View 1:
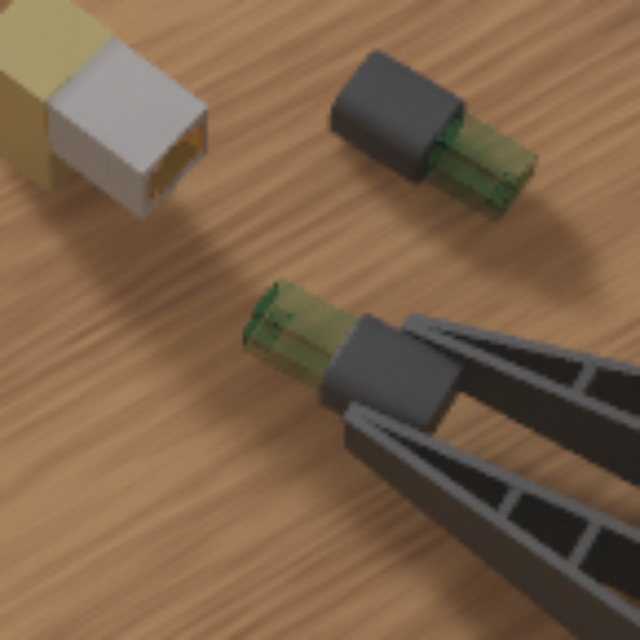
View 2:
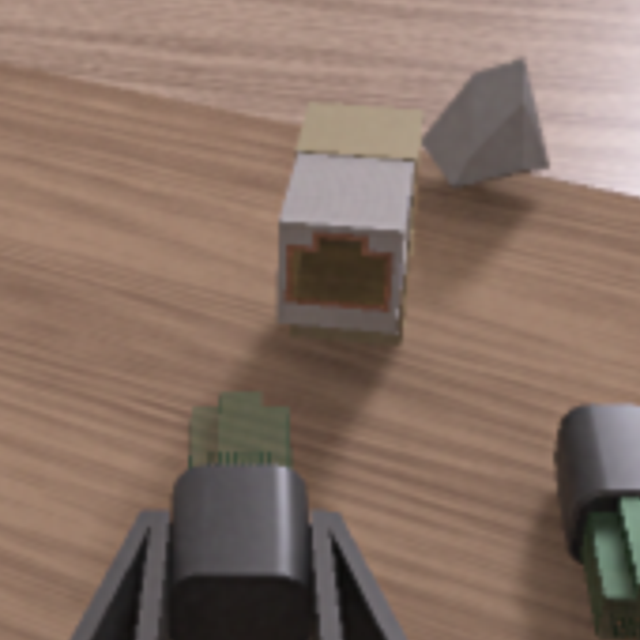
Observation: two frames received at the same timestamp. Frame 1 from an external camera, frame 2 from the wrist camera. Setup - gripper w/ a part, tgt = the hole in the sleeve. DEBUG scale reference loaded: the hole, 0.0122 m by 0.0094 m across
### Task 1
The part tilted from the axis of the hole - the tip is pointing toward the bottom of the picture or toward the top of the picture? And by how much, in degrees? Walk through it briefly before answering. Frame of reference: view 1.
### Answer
Tip at (260, 313)
30 mm back along its center line: (424, 402)
If it were straight, that would be at (407, 425)
The difference has a component of 28.0 px toward the top of the picture
At about 6.39 px/mm, that's 28.0 / 6.39 = 4.4 mm
Its tail end leans asin(4.4 / 30) = 8° that way, so its tip points toward the bottom of the picture
Answer: 8° down
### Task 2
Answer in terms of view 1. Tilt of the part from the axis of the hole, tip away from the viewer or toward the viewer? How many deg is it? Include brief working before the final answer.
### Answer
If it were straight, the part would be seen about 75° from end-on
It's seen about 78° from end-on
Its tail end leans 78 - 75 = 3° away from the viewer, so its tip points toward the viewer
Answer: 3° toward
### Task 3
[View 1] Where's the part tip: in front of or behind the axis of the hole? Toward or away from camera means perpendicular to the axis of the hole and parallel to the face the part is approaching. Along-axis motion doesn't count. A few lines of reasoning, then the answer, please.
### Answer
View 1: tip at (260, 313), hole at (175, 163)
View 2: tip at (240, 427), hole at (338, 278)
Let g be the gap along the axis, d the offset away from view 1's camera, and s the offset downward in view 1
s ≈ 10.9 mm
In view 1 it looks 25.0 mm out along the axis: 0.95 g + 0.31 d = 25.0
In view 2 it looks 19.9 mm out along the axis: 0.52 g + 0.75 d + 0.42 s = 19.9
Solving: g = 25.4 mm, d = 2.8 mm
Answer: behind
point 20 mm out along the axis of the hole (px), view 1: (271, 235)
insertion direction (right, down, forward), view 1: [-0.77, -0.59, 0.26]
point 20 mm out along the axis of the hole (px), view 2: (321, 362)
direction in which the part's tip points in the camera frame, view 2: [0.01, -0.57, 0.82]
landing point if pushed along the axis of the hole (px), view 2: (269, 316)
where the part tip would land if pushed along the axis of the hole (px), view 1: (139, 221)
